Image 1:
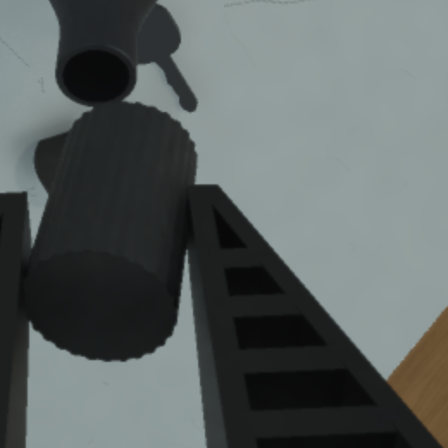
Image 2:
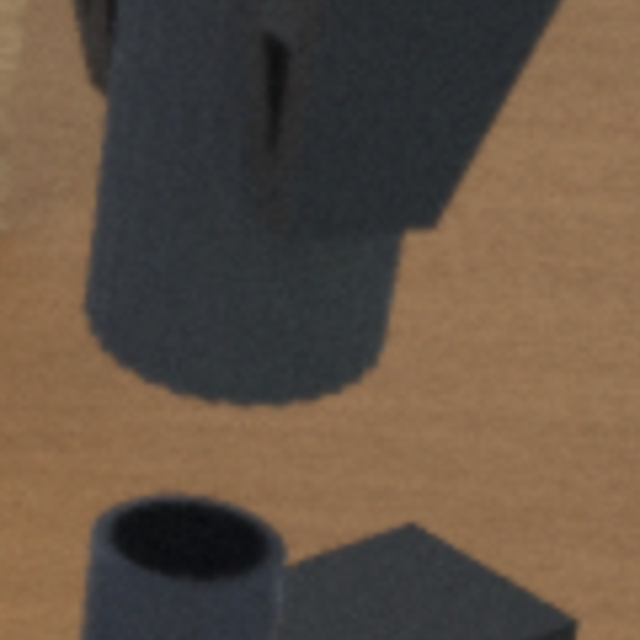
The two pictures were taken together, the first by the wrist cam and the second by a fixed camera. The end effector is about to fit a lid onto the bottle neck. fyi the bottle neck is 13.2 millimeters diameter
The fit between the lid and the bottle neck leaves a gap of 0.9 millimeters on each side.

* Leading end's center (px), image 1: [131, 154]
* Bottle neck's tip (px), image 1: [96, 76]
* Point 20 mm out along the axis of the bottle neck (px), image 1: [90, 164]
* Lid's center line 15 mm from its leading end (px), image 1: [115, 225]
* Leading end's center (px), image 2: [233, 321]
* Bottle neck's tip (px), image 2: [188, 539]
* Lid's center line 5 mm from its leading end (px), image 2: [242, 259]
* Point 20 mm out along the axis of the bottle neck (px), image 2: [218, 270]
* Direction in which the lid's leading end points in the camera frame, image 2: [-0.03, 0.83, 0.56]
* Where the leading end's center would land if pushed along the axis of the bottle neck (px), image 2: [214, 491]
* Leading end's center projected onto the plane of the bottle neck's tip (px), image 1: [132, 98]
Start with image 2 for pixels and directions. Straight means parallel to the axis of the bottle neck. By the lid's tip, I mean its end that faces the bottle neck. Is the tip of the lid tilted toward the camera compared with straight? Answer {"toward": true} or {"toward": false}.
{"toward": false}
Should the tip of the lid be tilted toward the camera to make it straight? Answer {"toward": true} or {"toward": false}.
{"toward": true}
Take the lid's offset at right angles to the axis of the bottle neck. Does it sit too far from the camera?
Yes.
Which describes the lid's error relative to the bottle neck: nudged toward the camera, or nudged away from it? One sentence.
It's nudged away from the camera.
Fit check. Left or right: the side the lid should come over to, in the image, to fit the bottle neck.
Left
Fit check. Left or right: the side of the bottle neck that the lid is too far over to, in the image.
Right
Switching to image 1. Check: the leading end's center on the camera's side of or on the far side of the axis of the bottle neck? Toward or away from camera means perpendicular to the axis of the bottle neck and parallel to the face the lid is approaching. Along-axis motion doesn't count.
Far side
